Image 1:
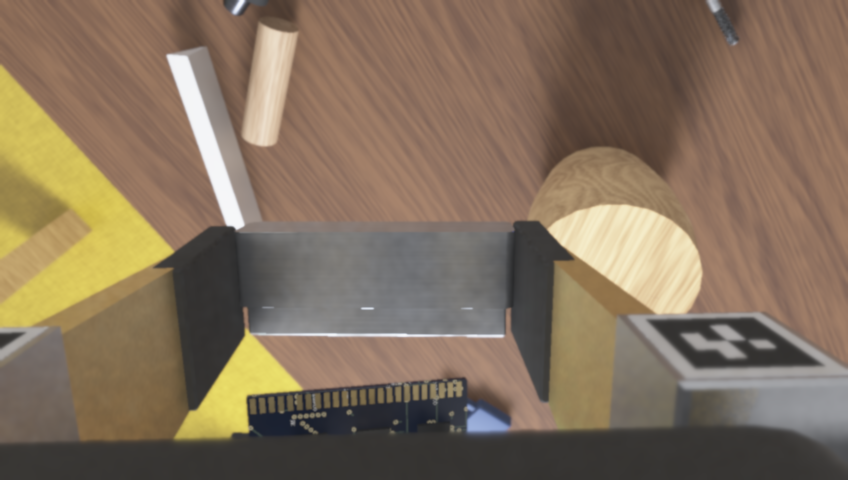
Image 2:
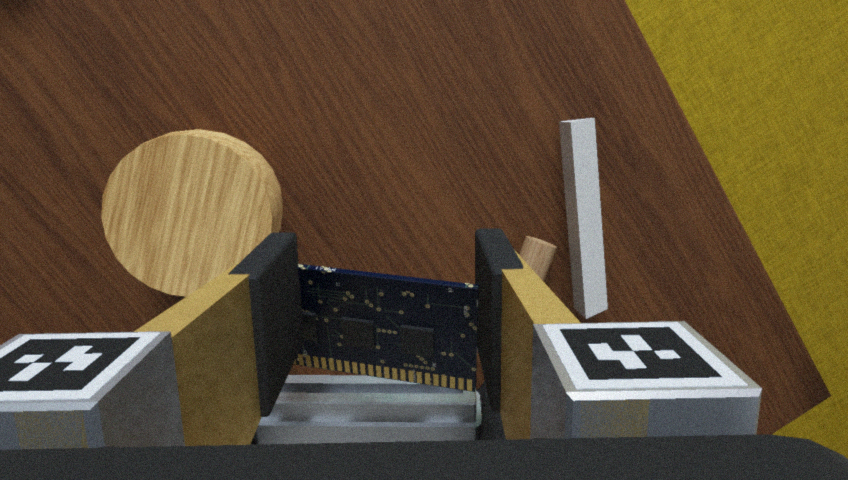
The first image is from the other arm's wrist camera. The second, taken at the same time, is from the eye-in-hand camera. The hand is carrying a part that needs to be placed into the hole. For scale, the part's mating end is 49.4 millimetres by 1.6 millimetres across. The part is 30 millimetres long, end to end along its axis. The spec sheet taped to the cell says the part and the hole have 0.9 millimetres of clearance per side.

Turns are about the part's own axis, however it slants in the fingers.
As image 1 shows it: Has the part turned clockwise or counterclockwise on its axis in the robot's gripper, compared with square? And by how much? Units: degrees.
Counterclockwise, 13.6 degrees
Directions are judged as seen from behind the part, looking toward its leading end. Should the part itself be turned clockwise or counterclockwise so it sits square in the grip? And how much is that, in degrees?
Counterclockwise, 13.6 degrees
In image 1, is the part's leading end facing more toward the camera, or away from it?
Toward
